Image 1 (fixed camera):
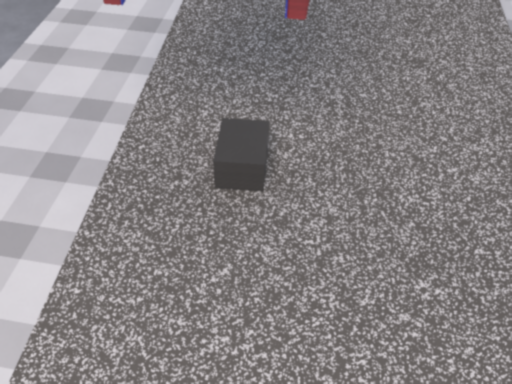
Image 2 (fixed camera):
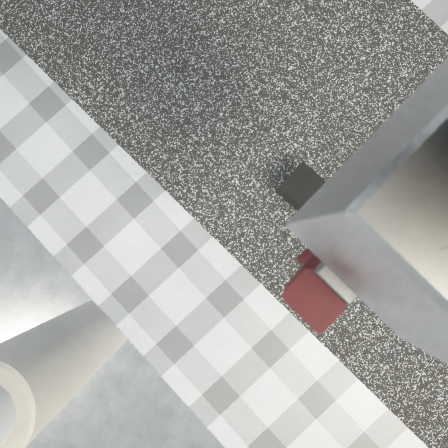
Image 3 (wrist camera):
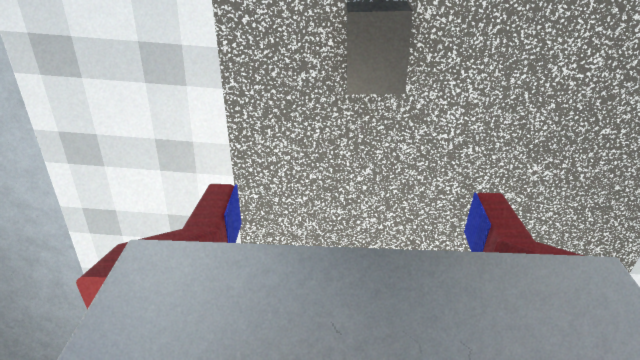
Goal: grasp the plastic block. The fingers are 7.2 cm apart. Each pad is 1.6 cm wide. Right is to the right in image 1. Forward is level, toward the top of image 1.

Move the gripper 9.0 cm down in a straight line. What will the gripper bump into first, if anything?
Nothing
